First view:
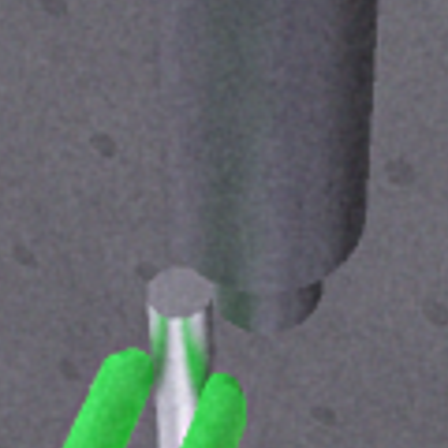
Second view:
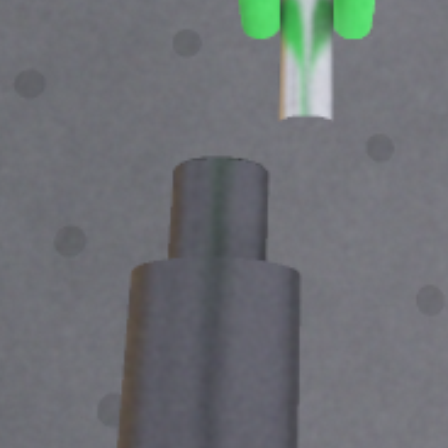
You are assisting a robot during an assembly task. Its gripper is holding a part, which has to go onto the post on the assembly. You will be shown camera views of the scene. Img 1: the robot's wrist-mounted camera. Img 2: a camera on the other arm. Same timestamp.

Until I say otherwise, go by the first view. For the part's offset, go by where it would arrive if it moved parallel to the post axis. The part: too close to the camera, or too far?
Too close
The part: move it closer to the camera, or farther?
Farther
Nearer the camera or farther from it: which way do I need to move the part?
Farther from it.
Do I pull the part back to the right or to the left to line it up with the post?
left
